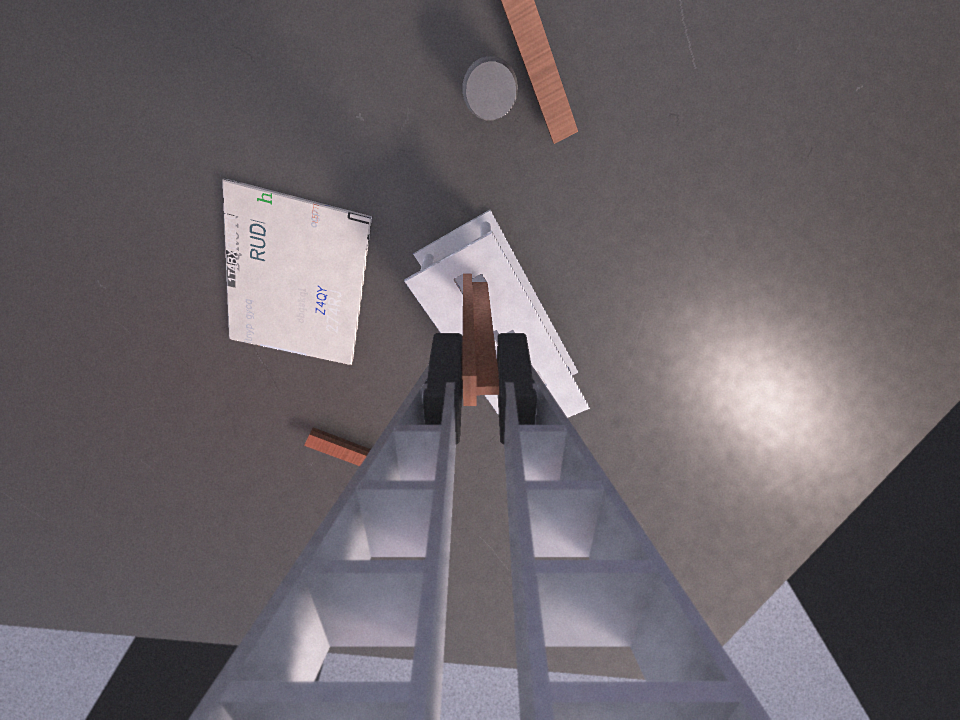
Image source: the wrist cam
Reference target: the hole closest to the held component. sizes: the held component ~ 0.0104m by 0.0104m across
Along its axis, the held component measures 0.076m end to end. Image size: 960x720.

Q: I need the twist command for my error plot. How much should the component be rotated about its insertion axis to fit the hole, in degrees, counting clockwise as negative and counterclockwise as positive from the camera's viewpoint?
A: 30°

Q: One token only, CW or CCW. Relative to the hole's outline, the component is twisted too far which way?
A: CW

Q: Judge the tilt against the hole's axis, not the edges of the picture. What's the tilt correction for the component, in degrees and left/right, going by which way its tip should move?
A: 2° right

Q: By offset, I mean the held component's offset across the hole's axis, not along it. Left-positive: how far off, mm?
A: -1.3 mm

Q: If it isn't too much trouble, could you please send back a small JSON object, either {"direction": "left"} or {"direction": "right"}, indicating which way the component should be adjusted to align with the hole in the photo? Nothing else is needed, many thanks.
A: {"direction": "left"}
